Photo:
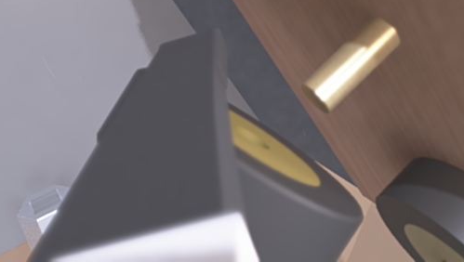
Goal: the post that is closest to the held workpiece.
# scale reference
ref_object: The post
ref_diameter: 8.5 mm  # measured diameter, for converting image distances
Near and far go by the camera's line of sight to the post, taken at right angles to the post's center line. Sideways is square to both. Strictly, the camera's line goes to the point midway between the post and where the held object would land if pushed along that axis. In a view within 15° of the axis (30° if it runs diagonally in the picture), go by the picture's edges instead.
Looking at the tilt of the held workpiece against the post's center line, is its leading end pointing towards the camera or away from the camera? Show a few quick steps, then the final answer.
If it were straight, the held workpiece would be seen about 81° from end-on
It's seen about 99° from end-on
Its back end leans 99 - 81 = 18° away from the camera, so its leading end points towards the camera
Answer: Towards

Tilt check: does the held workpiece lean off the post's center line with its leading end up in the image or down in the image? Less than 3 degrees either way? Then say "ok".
Up
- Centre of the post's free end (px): (314, 98)
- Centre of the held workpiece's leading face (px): (251, 136)
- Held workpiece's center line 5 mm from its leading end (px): (238, 156)
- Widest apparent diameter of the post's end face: 40 px
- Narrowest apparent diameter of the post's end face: 10 px
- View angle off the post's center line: 74 degrees
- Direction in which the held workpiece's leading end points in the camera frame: [0.53, -0.84, -0.05]
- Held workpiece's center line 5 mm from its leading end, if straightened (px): (234, 152)
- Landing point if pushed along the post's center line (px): (302, 87)
